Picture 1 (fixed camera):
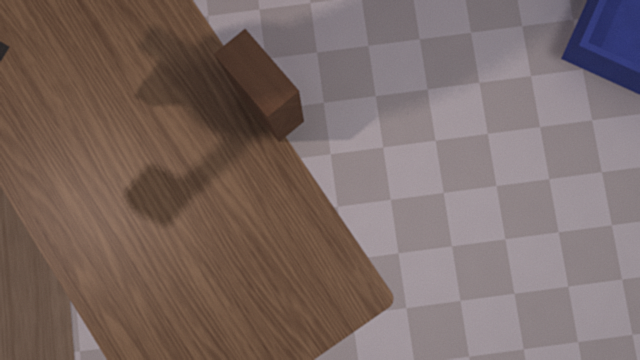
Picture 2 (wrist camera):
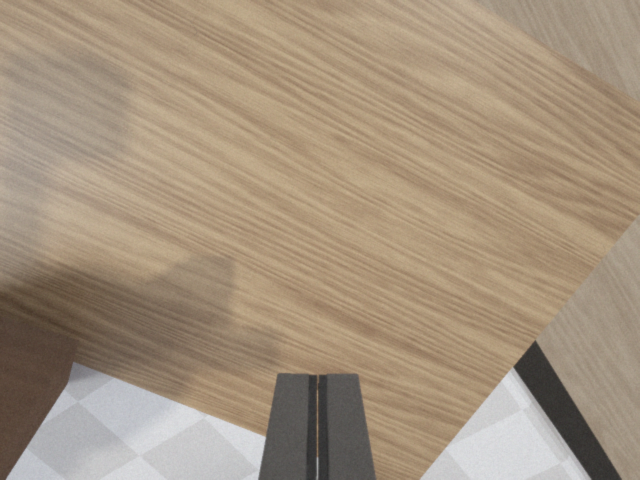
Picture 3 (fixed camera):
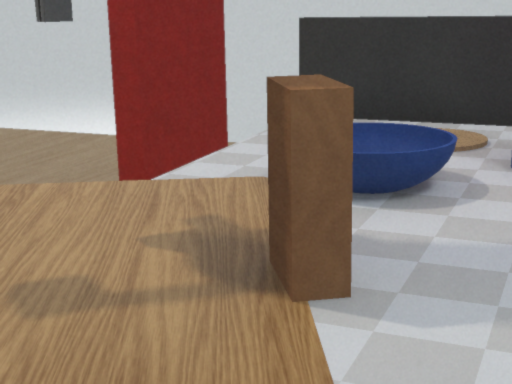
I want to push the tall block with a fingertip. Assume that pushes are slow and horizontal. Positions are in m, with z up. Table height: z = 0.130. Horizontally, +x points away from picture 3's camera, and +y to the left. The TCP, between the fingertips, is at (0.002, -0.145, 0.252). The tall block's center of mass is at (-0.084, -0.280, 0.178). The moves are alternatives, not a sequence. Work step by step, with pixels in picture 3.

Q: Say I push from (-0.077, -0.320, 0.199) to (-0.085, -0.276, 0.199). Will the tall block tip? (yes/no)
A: Center of mass: (307, 182)
Path: (390, 133) to (297, 137)
The push is 0.069 m up, and the edge of the base is 0.014 m past the center of mass.
Tipping takes table friction over about 0.2, and most tables have more.
Answer: yes

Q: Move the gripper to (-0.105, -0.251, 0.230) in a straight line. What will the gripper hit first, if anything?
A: Path of the gripper's tip: (54, 21) to (242, 75)
Height above the table: 0.122 m to 0.100 m
Nothing is in the way.
Answer: Nothing

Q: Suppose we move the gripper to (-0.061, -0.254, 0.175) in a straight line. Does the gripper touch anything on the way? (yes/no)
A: Path of the gripper's tip: (54, 21) to (252, 178)
Height above the table: 0.122 m to 0.045 m
After 0.139 m, a finger hits the tall block at (270, 78).
Answer: yes
